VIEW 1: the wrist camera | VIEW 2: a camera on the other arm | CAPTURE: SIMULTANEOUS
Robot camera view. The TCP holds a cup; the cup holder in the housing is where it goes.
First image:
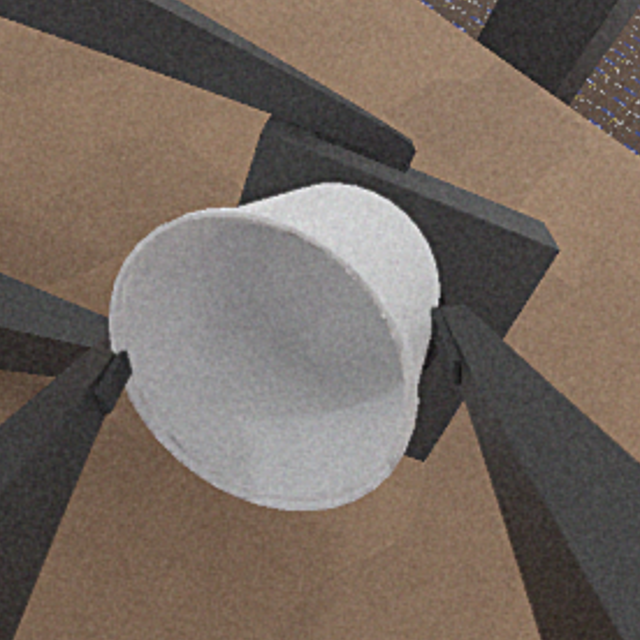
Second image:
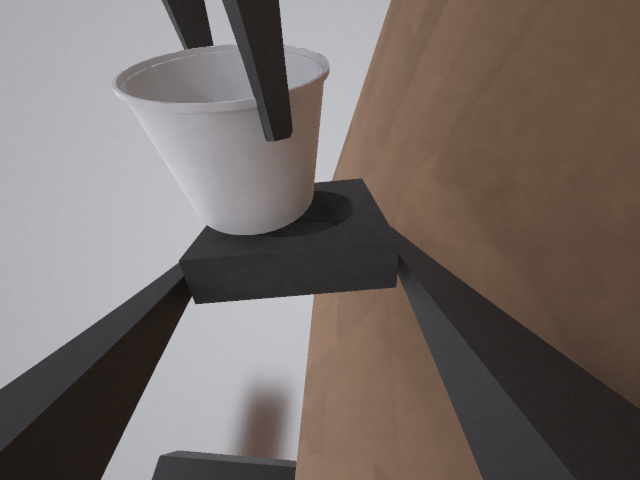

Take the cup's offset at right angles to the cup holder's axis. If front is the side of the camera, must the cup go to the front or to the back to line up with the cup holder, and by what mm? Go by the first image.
To the back, 18.9 mm.
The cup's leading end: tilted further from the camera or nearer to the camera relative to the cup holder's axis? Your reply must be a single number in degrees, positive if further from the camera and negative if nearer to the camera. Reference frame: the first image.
2
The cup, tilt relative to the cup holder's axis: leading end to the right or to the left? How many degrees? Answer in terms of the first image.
18 degrees right
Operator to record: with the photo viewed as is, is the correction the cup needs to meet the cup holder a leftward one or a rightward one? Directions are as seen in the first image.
Rightward
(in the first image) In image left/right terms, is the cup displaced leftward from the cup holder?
Yes
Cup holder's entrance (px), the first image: (346, 322)
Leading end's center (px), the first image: (340, 284)
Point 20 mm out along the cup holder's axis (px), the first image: (343, 357)
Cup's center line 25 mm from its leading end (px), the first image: (304, 321)
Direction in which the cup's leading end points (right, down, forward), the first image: [0.37, -0.46, 0.81]
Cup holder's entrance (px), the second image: (296, 209)
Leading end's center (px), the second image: (256, 194)
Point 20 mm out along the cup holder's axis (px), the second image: (291, 171)
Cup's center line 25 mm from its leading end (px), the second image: (244, 145)
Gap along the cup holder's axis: 12.6 mm
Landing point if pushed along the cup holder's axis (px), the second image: (261, 219)
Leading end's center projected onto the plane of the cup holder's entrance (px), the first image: (342, 264)
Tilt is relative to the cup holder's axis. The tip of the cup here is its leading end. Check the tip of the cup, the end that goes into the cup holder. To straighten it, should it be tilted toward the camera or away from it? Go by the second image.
Toward the camera
